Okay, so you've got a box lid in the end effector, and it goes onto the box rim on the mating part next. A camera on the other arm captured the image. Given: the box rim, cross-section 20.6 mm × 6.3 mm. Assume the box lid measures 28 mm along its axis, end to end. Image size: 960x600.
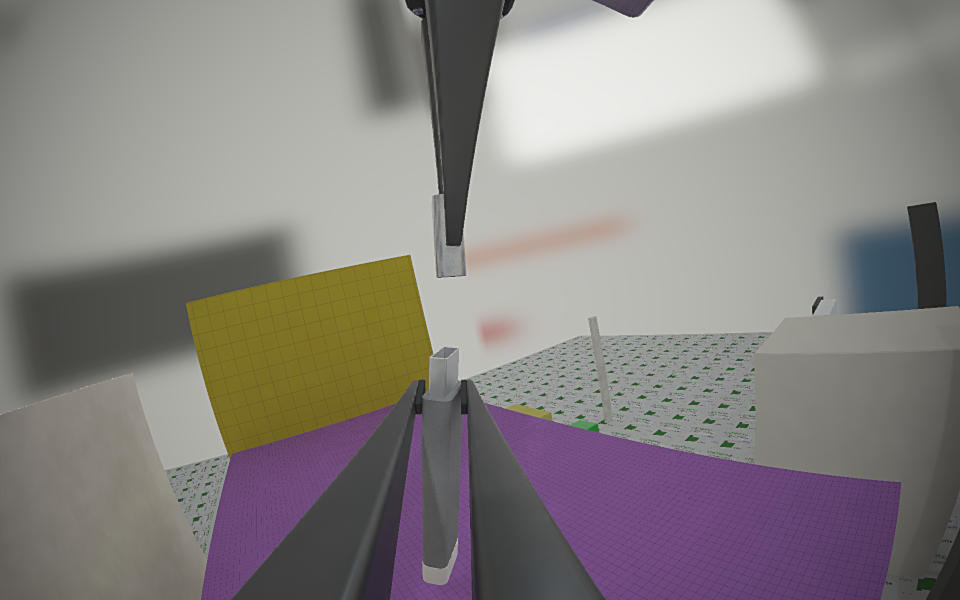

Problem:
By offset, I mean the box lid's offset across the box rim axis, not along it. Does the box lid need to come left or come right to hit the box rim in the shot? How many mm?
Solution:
Left, 1.0 mm
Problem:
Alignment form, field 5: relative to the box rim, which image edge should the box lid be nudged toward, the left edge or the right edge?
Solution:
Left edge
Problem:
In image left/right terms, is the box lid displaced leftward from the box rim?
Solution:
No
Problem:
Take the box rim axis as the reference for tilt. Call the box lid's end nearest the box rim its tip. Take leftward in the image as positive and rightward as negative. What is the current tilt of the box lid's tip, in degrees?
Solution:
-6°
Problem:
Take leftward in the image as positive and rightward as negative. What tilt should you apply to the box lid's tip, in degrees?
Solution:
6°
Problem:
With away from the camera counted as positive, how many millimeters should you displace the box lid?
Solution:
-4.1 mm
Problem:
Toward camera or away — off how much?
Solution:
4.1 mm away from the camera.
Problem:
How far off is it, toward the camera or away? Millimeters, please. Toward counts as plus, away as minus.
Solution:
-4.1 mm
